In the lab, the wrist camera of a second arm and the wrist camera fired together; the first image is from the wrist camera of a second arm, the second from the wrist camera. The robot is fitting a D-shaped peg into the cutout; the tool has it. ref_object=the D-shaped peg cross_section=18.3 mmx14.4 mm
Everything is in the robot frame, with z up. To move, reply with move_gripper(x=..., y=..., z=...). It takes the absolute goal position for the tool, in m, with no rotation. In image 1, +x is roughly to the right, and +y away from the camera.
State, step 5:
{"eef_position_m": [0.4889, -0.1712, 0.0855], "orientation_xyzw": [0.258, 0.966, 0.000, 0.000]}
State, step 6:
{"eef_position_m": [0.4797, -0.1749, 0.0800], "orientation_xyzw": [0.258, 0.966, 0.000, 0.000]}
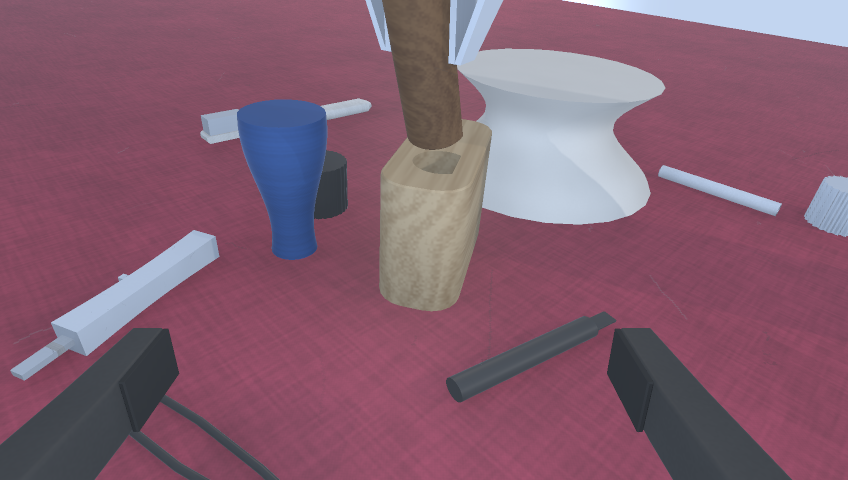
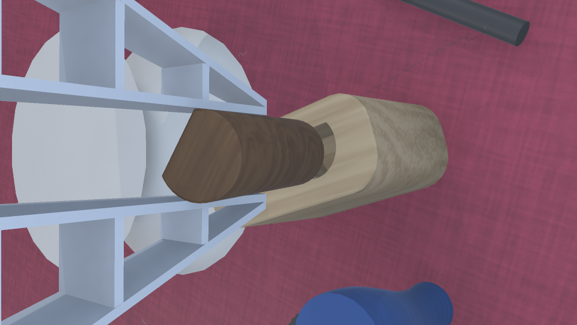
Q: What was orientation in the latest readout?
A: [0.258, 0.966, 0.000, 0.000]

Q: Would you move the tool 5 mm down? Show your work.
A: Now at [0.4797, -0.1749, 0.0800]
Move by [0.0000, 0.0000, -0.0050]
x: 0.4797 + 0.0000 = 0.4797
y: -0.1749 + 0.0000 = -0.1749
z: 0.0800 - 0.0050 = 0.0750
So: move_gripper(x=0.4797, y=-0.1749, z=0.0750)
